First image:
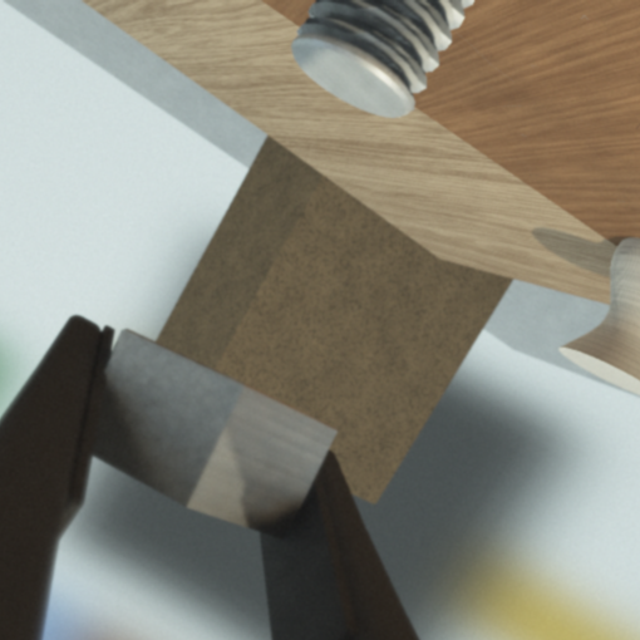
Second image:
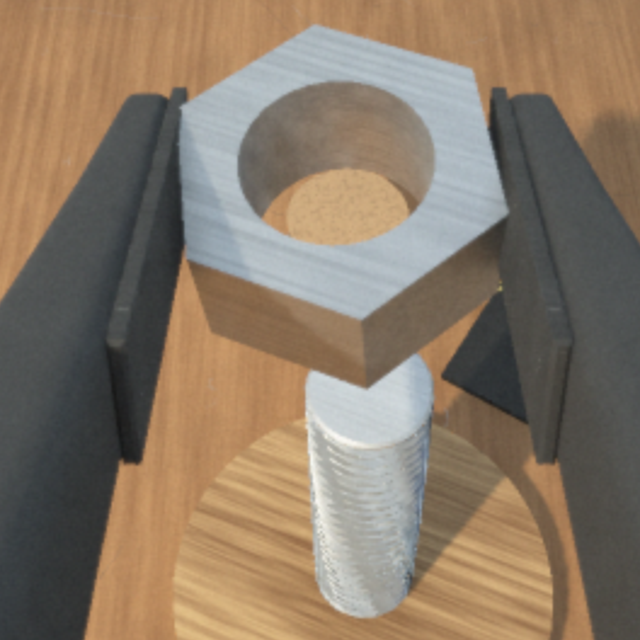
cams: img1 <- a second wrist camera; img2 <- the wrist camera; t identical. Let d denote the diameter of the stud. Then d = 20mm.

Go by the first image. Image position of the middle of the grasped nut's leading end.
(224, 375)

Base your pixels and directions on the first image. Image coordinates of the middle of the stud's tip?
(348, 82)

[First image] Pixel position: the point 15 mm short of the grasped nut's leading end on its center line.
(180, 468)

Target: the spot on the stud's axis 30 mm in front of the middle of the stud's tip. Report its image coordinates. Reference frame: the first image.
(243, 272)

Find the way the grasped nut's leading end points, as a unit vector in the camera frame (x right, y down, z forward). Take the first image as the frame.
[0.43, -0.90, -0.08]

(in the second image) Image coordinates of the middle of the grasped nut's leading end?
(343, 242)

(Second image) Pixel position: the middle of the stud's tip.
(369, 387)

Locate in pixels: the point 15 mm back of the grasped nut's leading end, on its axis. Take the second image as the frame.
(337, 170)

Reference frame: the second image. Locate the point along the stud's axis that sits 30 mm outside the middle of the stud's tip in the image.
(373, 273)

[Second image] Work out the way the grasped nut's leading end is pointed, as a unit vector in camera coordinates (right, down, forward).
[0.05, 0.55, 0.84]

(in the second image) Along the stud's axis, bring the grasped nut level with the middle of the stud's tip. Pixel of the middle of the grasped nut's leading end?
(345, 420)

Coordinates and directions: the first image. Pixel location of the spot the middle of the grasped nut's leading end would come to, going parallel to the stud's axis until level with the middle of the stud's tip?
(384, 91)

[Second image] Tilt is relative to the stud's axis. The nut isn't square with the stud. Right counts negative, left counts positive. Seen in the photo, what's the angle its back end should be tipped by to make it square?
-2.5°

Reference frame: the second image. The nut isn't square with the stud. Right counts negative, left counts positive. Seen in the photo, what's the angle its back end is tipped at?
2.5°

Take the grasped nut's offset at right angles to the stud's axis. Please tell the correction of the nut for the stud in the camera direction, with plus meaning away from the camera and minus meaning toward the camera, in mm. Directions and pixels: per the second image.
+5 mm

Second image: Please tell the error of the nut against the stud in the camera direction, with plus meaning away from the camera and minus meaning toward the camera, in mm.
-5 mm

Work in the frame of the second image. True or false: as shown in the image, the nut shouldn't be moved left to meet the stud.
True

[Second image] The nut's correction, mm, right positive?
4 mm

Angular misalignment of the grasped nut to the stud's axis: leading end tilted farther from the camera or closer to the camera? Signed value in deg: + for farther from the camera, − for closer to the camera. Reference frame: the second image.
5.6

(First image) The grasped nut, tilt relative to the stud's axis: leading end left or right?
left

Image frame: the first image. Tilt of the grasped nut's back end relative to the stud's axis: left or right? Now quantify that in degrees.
right, 3.9 degrees
